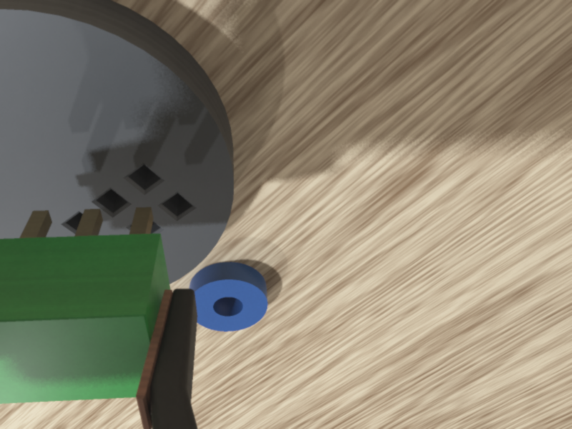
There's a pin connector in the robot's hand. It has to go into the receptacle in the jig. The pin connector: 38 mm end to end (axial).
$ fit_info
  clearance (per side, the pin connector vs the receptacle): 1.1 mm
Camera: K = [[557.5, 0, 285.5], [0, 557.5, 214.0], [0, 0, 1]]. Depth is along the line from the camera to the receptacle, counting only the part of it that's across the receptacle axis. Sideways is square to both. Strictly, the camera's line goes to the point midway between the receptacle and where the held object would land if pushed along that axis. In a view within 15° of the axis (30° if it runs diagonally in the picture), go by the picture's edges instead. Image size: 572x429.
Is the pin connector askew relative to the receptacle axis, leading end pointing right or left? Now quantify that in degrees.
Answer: 2° right
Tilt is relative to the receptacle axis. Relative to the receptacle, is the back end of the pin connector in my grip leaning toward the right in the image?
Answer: No
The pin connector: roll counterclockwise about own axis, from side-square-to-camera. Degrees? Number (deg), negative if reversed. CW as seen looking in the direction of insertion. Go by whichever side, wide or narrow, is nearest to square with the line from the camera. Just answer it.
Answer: 24
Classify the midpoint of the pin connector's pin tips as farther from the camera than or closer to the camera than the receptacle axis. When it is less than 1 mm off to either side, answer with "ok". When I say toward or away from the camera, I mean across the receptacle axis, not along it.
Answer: Closer
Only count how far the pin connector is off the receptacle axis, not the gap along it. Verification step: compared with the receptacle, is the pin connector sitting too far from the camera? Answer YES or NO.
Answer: NO
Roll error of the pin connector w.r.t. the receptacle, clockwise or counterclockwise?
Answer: Clockwise
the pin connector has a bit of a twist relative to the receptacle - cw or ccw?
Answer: cw
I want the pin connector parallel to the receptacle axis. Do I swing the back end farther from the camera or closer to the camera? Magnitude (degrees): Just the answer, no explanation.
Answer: 2° farther
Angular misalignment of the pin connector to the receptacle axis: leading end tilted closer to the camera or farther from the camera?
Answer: Farther
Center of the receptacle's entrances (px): (128, 216)
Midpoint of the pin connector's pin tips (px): (99, 234)
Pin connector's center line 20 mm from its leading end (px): (79, 293)
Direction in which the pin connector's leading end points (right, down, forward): [-0.06, -0.62, 0.79]
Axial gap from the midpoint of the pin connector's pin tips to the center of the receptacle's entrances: 1.27 cm
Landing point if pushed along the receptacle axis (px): (107, 201)
